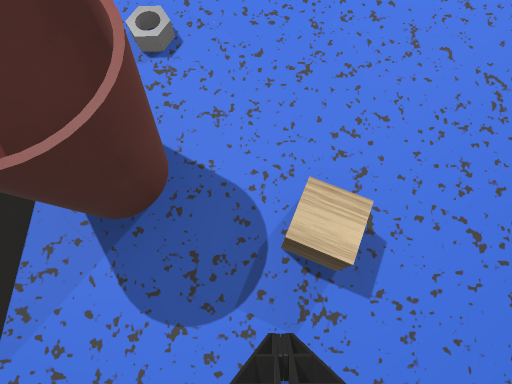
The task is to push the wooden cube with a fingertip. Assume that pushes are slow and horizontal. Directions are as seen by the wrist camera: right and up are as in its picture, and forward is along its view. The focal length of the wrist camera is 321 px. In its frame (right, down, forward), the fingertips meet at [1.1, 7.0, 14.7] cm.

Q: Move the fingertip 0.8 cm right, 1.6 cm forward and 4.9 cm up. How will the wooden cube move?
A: It slides, and turns clockwise by about 20° (seen from above).
